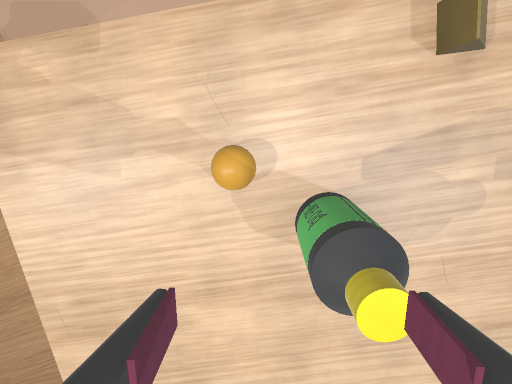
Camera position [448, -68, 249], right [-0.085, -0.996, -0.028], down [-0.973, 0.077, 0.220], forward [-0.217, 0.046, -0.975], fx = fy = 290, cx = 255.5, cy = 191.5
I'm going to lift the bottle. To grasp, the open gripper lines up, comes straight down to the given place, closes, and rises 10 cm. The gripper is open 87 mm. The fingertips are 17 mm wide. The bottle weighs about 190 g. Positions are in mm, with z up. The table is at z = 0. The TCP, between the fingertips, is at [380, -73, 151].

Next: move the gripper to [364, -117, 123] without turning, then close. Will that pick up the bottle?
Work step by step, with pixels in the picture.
Open fingertips: [289, 297] and [474, 299]
Their height above the table: 123 mm
Way in: clear.
The fingers overlap it by 7 mm from their tips.
Width at the pads: 27 mm
Once gripped, the pads press on it head-on.
Weight: about 190 g
Center of mass: [343, 248], 5 mm horizontally from the middle of where it's gripped
The pads can hold that.
Answer: Yes.
